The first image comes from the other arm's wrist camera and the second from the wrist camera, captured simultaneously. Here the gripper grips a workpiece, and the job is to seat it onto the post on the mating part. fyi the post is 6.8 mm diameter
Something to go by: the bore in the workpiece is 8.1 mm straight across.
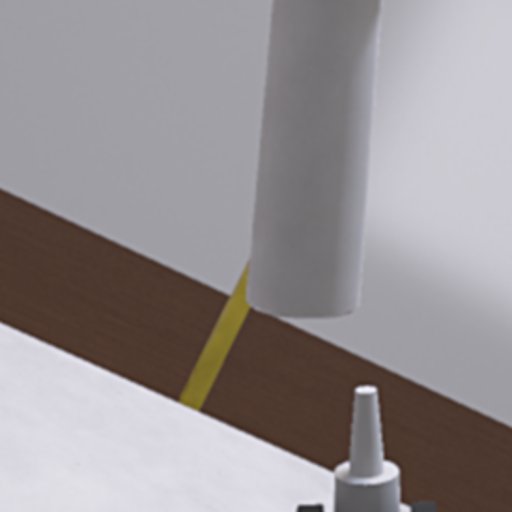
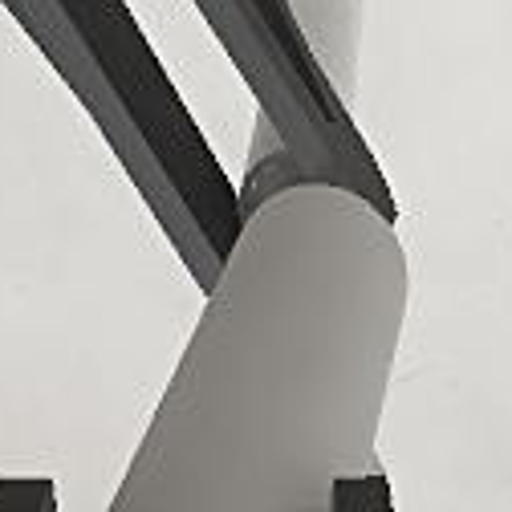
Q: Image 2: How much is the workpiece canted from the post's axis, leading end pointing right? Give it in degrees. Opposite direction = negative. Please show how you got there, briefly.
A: Leading end at (320, 274)
20 mm back along its center line: (265, 432)
If it were straight, that would be at (307, 435)
The difference has a component of 41.9 px left
At about 19.82 px/mm, that's 41.9 / 19.82 = 2.1 mm
Its tail end leans asin(2.1 / 20) = 6° that way, so its leading end points right
Answer: +6
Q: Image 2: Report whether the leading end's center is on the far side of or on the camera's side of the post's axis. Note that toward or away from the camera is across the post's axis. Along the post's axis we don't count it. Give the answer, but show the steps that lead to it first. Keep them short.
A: Image 2: leading end at (320, 274), post at (281, 314)
Image 1: leading end at (302, 303), post at (365, 389)
Let g be the gap along the axis, d the offset away from image 2's camera, and s the offset to the right in image 2
s ≈ 2.2 mm
In image 2 it looks -2.5 mm out along the axis: 0.38 g + 0.92 d - 0.02 s = -2.5
In image 1 it looks 7.5 mm out along the axis: 0.96 g + 0.19 d + 0.19 s = 7.5
Solving: g = 8.6 mm, d = -6.2 mm
Answer: Camera's side
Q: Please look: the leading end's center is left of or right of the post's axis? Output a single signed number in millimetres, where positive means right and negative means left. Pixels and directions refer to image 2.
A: +2.2
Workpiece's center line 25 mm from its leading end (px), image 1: (324, 39)
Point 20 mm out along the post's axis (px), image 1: (364, 176)
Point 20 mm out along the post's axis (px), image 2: (260, 471)
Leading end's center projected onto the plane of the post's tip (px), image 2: (325, 221)
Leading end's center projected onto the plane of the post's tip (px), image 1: (302, 400)
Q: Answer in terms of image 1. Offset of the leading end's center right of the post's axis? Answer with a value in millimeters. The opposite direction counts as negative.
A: -6.0
